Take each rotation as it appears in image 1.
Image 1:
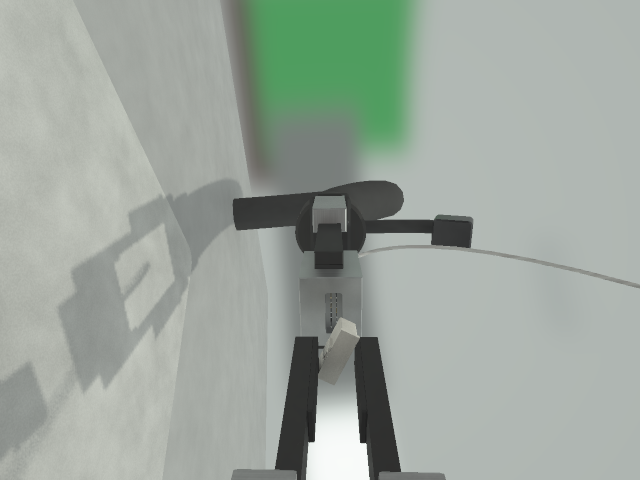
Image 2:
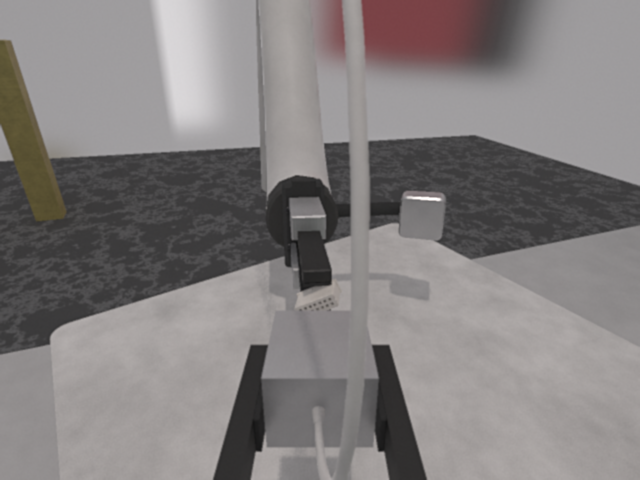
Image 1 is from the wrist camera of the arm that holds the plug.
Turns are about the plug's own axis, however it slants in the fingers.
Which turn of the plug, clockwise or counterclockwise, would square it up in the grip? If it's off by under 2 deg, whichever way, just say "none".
Counterclockwise
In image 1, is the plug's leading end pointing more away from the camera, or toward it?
Away
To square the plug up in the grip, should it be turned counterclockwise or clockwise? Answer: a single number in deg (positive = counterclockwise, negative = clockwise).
26.4
